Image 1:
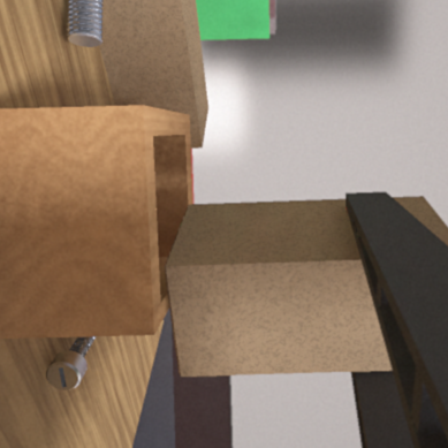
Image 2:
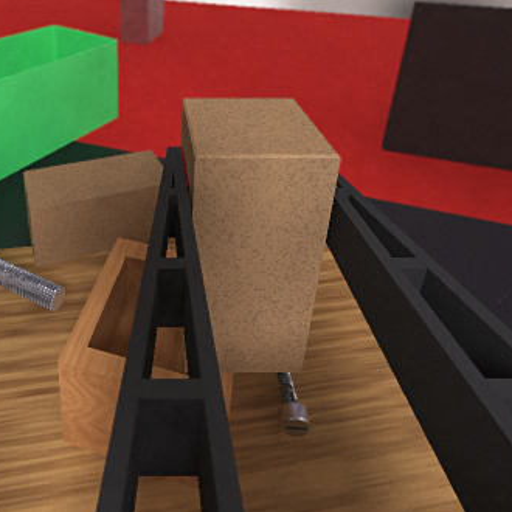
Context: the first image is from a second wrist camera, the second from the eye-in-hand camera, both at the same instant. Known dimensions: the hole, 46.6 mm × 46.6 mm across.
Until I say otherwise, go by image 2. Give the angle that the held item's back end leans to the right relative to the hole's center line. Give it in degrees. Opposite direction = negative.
-1
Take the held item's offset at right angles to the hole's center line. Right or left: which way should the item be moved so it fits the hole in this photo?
left
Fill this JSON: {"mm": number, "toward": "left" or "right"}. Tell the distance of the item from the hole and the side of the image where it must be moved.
{"mm": 26, "toward": "left"}
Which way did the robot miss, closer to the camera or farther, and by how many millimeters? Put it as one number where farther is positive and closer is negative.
-2 mm
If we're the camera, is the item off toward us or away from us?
toward us
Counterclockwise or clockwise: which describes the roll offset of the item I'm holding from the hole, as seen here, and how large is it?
Counterclockwise, 16°.
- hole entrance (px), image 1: (174,206)
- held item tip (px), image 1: (183,283)
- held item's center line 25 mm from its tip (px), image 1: (258,281)
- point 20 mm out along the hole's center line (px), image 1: (235,204)
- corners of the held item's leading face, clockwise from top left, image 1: (187,207), (197,295), (178,373), (163,267)
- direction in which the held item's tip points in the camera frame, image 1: [-1.00, 0.04, 0.01]
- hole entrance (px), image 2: (164,310)
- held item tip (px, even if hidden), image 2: (231,322)
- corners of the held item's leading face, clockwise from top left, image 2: (177,282), (267,282), (298,371), (186,371)
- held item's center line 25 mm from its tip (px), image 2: (236,271)
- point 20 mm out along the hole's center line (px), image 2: (165,270)
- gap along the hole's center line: 2 mm
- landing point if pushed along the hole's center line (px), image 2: (231,325)
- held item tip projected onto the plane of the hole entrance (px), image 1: (178,283)
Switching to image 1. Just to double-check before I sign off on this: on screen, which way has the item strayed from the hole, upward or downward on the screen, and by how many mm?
Downward, 25 mm
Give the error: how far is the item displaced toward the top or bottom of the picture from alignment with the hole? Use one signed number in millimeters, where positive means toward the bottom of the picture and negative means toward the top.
+25 mm
